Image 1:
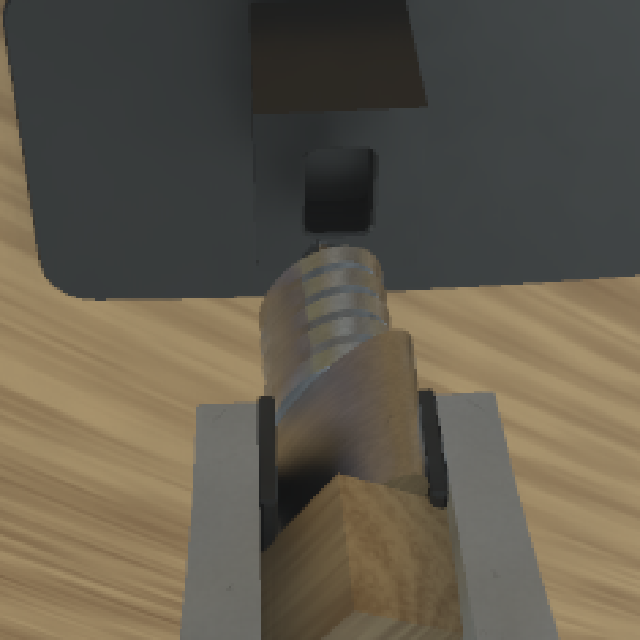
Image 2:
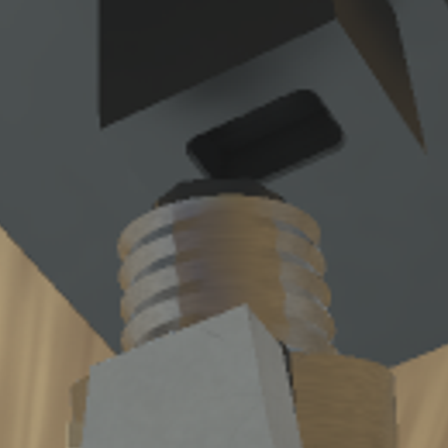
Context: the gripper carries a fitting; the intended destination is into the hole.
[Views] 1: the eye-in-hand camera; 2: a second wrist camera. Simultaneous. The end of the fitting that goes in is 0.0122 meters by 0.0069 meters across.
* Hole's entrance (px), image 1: [339, 193]
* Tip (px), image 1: [314, 262]
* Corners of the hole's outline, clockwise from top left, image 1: [304, 152], [375, 149], [371, 232], [304, 235]
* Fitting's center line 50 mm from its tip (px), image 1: [358, 610]
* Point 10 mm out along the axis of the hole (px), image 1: [345, 248]
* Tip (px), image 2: [215, 193]
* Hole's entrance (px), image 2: [266, 144]
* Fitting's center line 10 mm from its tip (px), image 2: [222, 270]
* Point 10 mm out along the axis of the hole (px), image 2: [274, 214]
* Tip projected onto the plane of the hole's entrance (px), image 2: [210, 140]
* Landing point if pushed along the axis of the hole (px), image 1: [311, 220]

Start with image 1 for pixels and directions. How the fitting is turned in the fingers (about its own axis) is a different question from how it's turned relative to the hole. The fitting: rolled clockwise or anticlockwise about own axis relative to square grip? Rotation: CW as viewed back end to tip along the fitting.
Clockwise

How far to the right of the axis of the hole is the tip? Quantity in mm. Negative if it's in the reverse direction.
-4

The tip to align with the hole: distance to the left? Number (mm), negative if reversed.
-4

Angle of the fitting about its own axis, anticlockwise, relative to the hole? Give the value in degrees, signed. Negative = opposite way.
-30

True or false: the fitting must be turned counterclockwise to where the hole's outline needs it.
True

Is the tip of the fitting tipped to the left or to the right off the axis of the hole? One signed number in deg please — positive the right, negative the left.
-2

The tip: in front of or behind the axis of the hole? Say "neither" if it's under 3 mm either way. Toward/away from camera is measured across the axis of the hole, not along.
Behind

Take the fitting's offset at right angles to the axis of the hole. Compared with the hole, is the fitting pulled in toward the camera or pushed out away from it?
Pushed out
